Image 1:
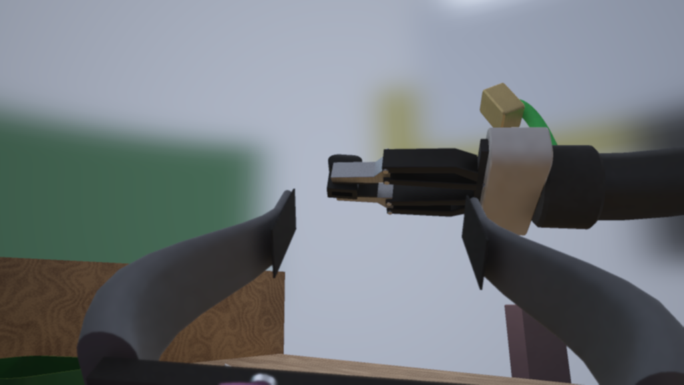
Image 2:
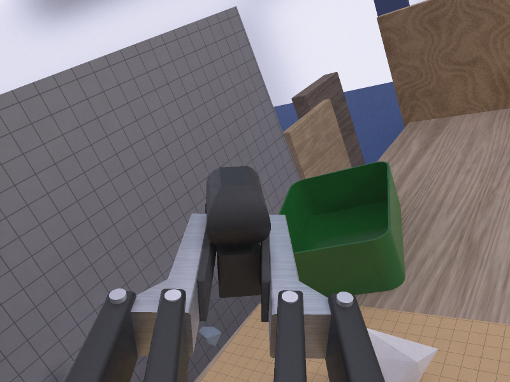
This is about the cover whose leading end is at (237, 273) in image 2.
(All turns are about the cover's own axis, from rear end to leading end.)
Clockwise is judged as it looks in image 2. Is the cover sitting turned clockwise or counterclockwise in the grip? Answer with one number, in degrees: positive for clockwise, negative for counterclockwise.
-6.2

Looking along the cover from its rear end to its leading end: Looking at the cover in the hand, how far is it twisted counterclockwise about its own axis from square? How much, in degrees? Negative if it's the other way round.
6.2

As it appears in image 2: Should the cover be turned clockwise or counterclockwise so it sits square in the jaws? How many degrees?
clockwise, 6.2 degrees

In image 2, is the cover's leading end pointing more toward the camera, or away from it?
away
